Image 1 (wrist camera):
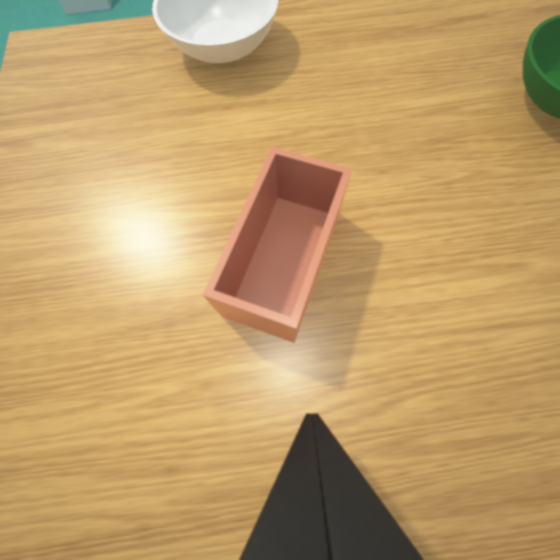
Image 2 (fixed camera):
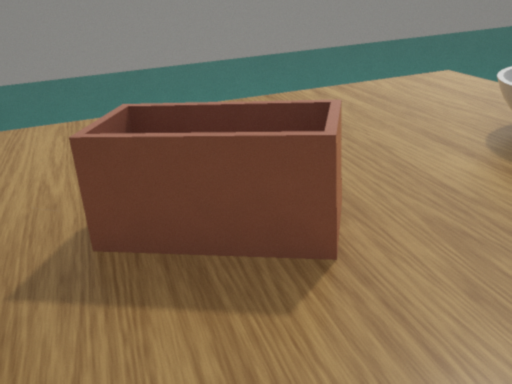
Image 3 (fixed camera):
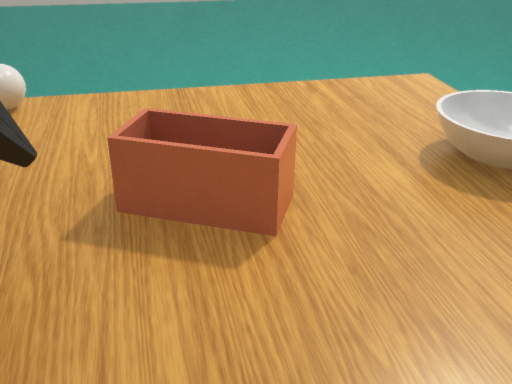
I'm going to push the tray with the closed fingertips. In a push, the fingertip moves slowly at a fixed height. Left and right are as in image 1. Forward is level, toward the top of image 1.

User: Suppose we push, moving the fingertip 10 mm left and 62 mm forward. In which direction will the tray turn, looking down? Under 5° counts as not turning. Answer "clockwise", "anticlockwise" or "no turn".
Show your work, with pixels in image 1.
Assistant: The push goes from [311, 418] to [289, 288].
In image 1, it goes mostly up.
The center of mass is at [283, 249]. Projected to the push's height, it's at [282, 236].
The push's line passes through the center of mass.
Pushing up, through the center of mass, slides it with almost no turn.
Answer: no turn

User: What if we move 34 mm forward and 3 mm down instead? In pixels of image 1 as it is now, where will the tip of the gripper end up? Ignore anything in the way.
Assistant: [308, 343]

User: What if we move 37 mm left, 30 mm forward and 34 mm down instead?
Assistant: [242, 357]

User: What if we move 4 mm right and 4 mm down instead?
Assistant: [319, 417]

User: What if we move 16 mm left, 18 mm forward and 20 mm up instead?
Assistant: [274, 374]

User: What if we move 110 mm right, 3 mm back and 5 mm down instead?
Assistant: [555, 426]

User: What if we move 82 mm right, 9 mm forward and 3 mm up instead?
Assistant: [494, 396]

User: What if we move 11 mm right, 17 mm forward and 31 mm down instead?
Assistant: [327, 381]
